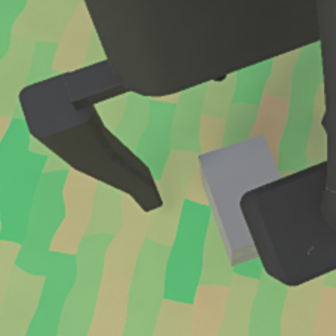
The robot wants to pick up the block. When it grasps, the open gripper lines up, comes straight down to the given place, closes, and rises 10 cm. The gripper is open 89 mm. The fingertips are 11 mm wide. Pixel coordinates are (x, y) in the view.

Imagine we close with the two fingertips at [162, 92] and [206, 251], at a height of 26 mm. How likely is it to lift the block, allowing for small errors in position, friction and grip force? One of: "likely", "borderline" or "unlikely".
unlikely
